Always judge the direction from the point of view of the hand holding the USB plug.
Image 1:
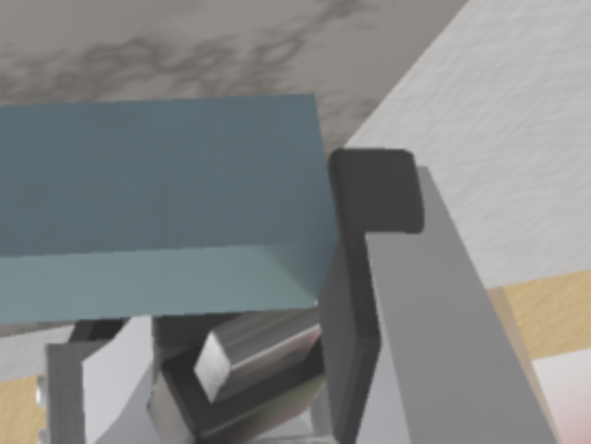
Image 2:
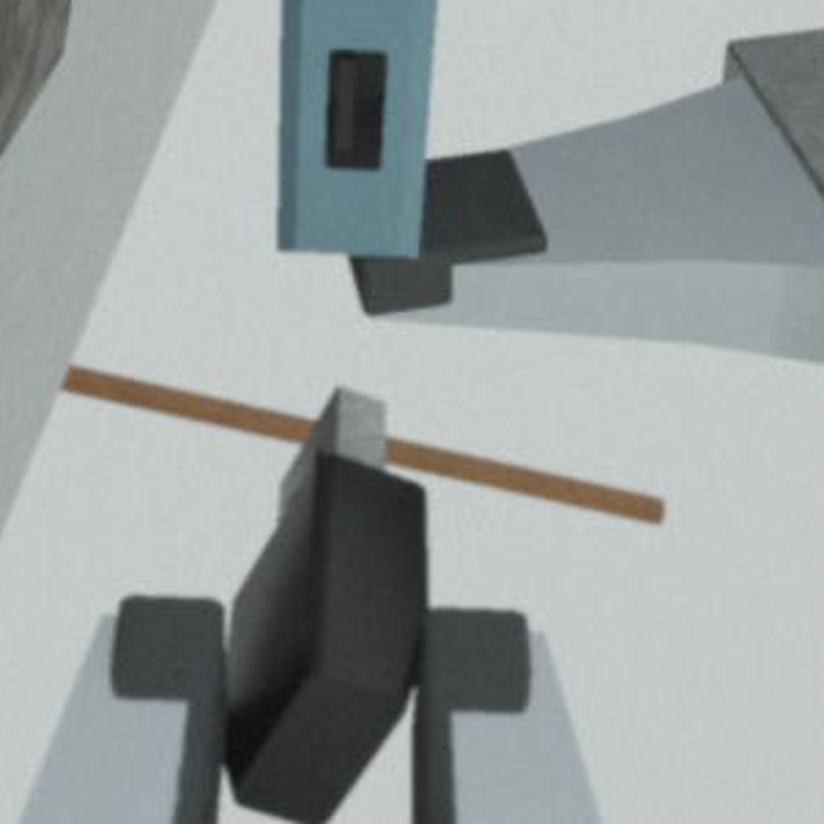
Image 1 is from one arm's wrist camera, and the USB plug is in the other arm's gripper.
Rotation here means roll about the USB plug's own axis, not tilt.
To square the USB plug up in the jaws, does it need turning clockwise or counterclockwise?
counterclockwise

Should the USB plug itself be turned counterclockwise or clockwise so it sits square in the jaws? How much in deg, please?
22° counterclockwise

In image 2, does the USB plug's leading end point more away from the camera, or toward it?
away
